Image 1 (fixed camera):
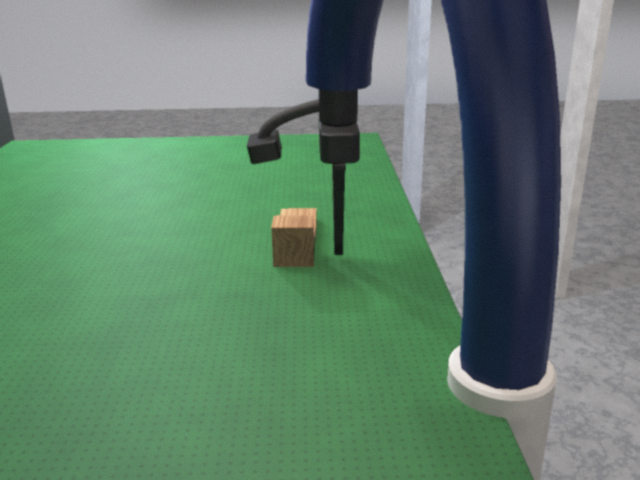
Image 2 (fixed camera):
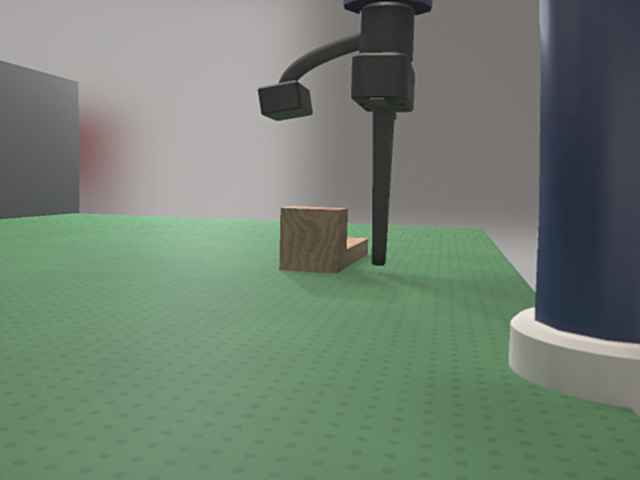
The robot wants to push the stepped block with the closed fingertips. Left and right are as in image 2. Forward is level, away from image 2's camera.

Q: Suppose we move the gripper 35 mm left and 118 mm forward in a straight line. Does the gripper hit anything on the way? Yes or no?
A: Yes
